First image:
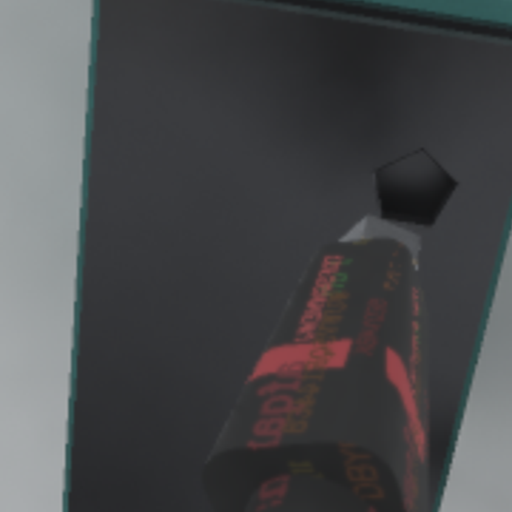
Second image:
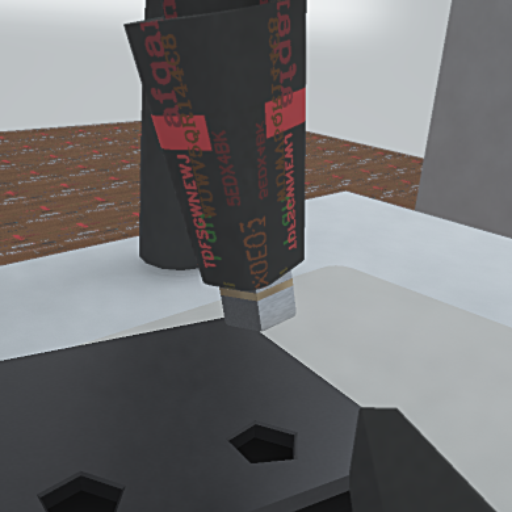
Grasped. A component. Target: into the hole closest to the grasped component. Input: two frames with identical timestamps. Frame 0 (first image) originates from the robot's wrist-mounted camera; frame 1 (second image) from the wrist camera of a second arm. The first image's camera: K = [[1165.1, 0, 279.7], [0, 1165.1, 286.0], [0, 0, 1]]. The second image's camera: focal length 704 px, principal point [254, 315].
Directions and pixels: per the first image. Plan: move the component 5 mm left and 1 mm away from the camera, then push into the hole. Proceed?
No. That move goes the wrong way. Swing the component's tail end 7° right and 10° toward the camera, pivoting on its leading end. Turn it 23° clockwise, as seen from its tail end. Move the component 5 mm right and 1 mm away from the camera. Then push it straight in.
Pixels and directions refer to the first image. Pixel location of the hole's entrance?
[413, 192]
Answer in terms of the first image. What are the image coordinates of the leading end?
[379, 252]
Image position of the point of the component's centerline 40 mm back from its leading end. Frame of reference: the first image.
[335, 445]
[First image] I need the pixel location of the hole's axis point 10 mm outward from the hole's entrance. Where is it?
[414, 217]
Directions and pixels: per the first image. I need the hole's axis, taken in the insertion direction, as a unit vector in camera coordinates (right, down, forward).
[0.08, -0.46, 0.88]
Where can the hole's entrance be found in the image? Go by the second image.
[265, 442]
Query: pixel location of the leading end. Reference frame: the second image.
[260, 315]
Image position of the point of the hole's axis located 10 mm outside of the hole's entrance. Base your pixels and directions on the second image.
[269, 398]
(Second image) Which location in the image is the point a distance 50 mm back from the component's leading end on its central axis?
[220, 34]
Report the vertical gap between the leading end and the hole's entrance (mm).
25 mm
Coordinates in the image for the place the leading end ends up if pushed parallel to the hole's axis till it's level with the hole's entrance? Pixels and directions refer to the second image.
[250, 427]
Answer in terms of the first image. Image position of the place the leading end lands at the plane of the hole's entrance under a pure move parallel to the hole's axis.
[380, 185]
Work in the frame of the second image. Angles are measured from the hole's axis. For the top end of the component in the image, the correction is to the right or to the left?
right
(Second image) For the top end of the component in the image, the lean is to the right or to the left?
left
